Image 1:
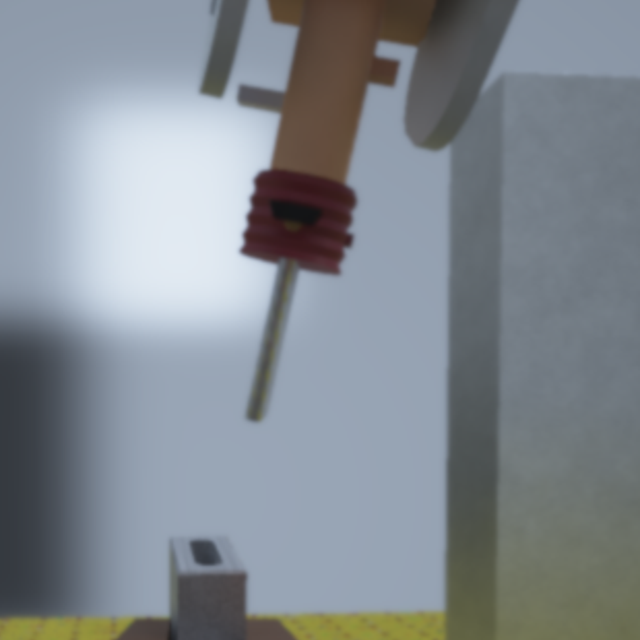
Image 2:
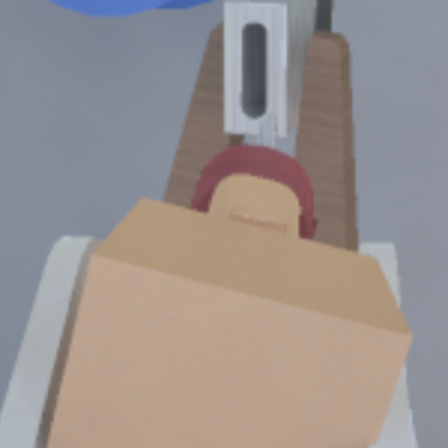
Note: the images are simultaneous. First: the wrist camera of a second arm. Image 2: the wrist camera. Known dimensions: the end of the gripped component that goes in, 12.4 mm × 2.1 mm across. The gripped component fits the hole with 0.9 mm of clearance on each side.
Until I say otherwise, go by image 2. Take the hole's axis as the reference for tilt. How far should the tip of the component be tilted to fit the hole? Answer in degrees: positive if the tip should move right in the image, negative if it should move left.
+11.4°
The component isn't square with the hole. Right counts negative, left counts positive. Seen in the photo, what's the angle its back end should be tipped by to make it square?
11.4°
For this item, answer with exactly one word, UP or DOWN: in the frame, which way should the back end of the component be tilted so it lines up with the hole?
UP
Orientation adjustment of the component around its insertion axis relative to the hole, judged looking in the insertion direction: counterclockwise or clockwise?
counterclockwise
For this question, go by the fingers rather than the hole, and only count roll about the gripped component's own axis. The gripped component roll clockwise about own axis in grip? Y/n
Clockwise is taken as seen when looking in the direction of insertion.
yes
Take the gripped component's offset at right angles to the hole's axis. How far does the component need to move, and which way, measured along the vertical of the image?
6.8 mm toward the top
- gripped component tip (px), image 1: (256, 417)
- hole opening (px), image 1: (205, 551)
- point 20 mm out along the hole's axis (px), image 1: (205, 409)
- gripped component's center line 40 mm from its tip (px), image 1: (327, 92)
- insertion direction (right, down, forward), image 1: [0.00, 0.98, 0.19]
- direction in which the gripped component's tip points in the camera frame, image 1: [-0.20, 0.96, 0.20]
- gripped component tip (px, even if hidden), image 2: (259, 156)
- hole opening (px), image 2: (254, 70)
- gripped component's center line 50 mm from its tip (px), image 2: (228, 342)
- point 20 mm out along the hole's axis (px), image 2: (213, 103)
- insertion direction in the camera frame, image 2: [0.22, -0.27, 0.94]
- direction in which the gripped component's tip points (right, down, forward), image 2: [0.02, -0.31, 0.95]
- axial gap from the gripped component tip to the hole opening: 19.6 mm
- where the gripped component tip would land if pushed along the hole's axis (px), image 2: (293, 119)
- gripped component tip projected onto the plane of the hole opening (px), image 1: (254, 563)
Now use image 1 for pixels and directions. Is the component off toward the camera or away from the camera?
toward the camera
